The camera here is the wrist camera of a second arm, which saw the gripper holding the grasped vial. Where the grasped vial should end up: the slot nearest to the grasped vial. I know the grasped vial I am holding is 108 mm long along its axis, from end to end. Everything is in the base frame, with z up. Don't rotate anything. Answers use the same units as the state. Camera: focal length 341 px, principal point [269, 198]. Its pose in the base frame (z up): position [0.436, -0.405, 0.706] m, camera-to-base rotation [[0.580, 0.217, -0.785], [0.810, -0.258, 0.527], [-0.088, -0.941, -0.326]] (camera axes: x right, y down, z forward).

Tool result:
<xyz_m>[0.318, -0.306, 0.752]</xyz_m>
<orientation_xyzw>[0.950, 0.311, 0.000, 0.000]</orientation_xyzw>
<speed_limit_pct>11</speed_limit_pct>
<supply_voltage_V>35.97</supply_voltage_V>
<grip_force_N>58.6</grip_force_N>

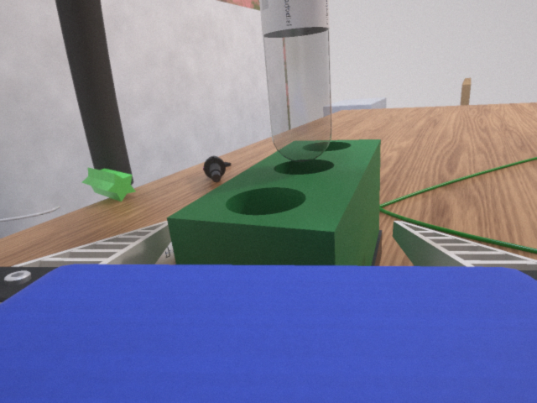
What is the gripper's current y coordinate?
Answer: -0.306
